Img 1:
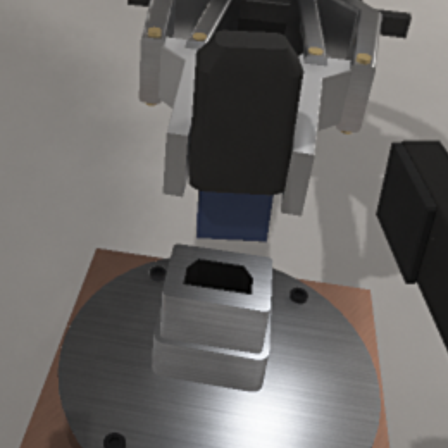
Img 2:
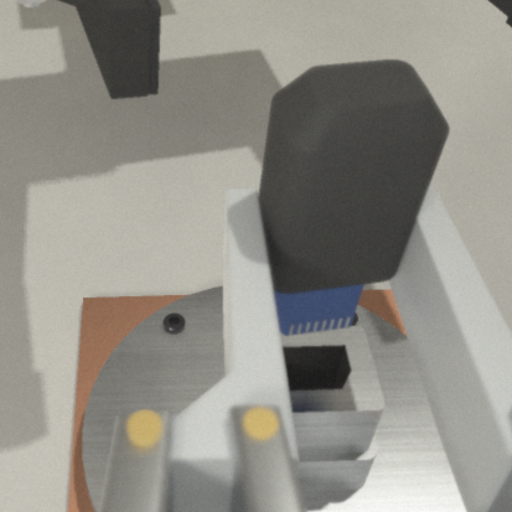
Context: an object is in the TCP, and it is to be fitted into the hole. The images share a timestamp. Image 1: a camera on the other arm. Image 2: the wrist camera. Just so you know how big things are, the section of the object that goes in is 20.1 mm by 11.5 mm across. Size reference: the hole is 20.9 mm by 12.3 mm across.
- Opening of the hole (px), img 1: (219, 275)
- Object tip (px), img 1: (230, 228)
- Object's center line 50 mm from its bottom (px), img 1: (247, 70)
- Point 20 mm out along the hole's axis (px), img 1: (225, 225)
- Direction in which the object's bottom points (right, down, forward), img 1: [-0.03, 0.87, 0.49]
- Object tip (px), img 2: (309, 310)
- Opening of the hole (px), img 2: (306, 367)
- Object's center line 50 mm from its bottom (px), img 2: (356, 126)
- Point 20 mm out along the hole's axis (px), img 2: (318, 312)
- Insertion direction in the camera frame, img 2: [-0.01, 0.71, 0.70]
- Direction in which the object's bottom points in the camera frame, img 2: [-0.02, 0.68, 0.73]
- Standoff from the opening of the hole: 19.9 mm
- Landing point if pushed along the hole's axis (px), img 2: (298, 364)
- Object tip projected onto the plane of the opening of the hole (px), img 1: (224, 278)
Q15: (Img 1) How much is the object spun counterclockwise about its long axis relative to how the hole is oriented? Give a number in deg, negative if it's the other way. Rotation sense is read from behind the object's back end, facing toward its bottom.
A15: 8
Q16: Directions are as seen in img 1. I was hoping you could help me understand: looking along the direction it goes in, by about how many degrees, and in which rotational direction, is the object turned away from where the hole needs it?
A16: 8° counterclockwise
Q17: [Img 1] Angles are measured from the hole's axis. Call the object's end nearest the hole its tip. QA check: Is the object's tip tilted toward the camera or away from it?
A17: The tip is tilted 3° toward the camera.
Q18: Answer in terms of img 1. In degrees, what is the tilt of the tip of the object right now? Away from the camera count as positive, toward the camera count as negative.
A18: -3°
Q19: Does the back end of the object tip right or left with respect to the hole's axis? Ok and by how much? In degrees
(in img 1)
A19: Left, 1°
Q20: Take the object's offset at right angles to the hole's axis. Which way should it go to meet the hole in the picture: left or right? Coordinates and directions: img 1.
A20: Left
